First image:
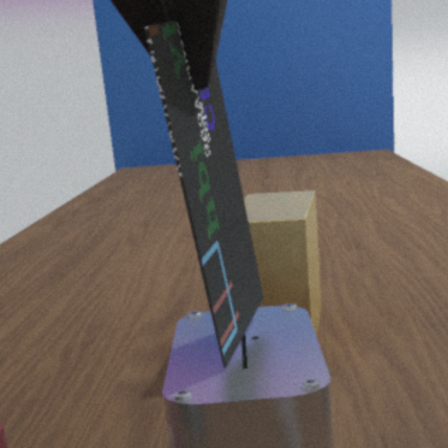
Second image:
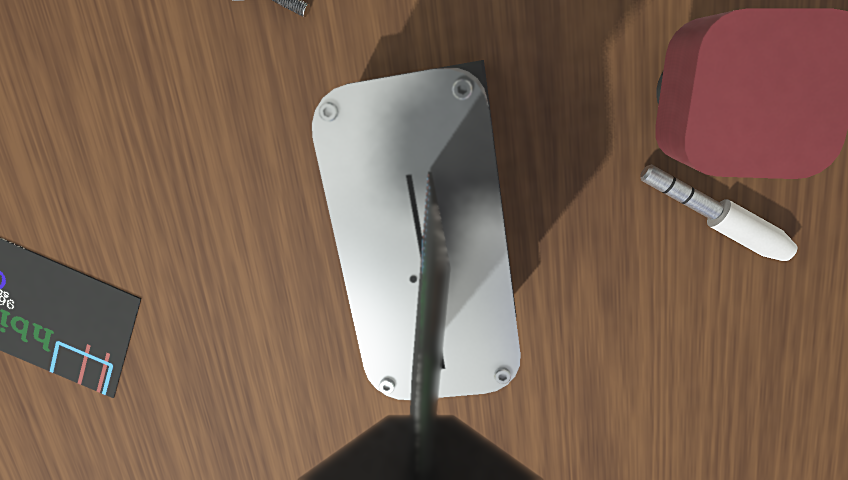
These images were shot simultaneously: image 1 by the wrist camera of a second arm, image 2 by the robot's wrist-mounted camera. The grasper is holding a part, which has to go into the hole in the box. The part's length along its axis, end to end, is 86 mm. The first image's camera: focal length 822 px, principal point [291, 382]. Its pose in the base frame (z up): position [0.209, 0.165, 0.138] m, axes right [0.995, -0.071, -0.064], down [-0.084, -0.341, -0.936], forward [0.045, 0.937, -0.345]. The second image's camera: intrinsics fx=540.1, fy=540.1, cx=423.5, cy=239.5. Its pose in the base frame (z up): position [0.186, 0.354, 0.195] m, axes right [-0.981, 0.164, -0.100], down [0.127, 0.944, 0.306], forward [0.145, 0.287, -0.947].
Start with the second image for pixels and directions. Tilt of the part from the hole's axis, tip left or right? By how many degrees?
left, 4.6 degrees
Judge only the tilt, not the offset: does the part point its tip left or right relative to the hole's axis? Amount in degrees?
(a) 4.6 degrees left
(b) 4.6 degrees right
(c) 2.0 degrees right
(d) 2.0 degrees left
a
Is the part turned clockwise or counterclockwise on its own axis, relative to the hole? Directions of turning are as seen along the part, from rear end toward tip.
clockwise
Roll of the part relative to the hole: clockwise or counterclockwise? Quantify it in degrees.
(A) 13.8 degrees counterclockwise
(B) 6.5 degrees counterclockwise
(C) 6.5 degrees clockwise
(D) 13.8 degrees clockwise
D
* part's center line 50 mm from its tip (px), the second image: [420, 367]
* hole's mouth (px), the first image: [243, 339]
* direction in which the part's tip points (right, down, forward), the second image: [0.00, -0.22, 0.98]
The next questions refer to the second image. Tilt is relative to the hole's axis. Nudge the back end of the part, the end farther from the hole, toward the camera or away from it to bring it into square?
Away from it
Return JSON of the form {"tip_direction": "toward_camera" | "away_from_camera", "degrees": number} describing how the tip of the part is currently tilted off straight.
{"tip_direction": "away_from_camera", "degrees": 6.4}
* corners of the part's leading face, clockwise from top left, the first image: [260, 299], [263, 299], [227, 365], [224, 366]
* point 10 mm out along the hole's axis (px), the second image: [422, 292]
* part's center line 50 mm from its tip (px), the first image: [209, 161]
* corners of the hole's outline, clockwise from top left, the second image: [406, 178], [412, 177], [445, 366], [439, 366]
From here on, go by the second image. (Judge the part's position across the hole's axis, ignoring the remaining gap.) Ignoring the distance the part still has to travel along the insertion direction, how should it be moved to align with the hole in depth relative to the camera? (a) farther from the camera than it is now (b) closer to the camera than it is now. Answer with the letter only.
a
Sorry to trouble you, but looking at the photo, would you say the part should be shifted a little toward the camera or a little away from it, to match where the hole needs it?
away
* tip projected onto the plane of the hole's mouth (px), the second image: [422, 273]
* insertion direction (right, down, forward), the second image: [0.10, -0.31, 0.95]
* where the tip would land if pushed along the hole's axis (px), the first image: [246, 340]
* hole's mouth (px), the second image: [426, 277]
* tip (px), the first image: [245, 329]
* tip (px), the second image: [421, 278]
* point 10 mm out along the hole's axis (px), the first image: [240, 307]
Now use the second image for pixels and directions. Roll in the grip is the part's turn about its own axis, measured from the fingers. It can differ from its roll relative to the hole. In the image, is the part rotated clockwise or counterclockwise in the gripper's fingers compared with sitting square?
clockwise
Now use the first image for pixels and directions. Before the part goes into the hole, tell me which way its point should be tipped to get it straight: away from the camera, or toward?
Toward
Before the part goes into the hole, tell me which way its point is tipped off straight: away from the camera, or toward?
Away
